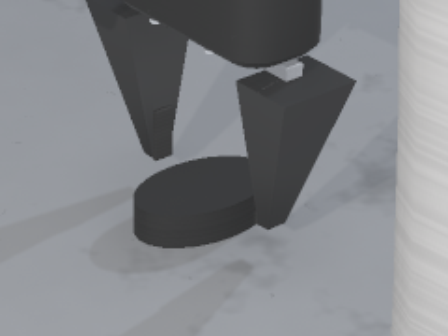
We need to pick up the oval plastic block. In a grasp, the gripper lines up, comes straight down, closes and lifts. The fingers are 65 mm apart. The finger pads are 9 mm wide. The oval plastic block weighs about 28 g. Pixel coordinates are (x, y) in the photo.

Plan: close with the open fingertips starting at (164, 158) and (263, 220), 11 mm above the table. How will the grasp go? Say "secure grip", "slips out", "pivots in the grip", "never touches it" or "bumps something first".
secure grip
